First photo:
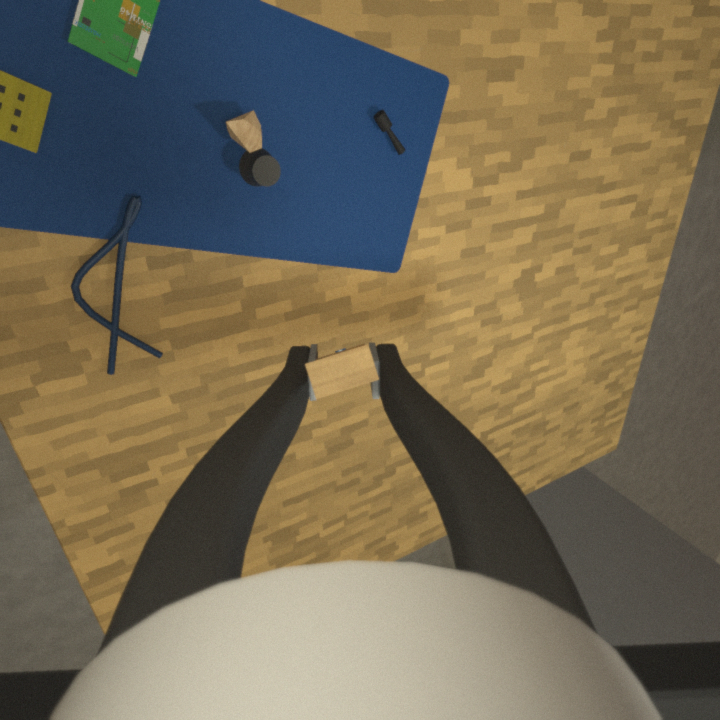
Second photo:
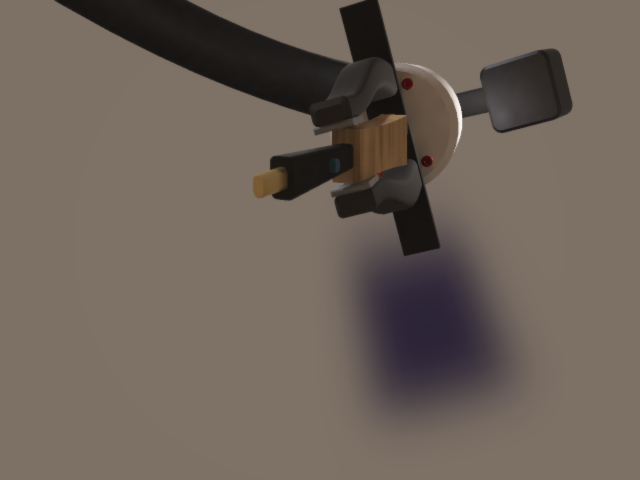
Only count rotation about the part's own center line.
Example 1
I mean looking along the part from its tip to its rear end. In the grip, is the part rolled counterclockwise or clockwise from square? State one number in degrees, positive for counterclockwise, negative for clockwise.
-16
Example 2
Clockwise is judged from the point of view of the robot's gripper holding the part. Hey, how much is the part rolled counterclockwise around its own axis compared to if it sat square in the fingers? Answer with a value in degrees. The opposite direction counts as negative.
16
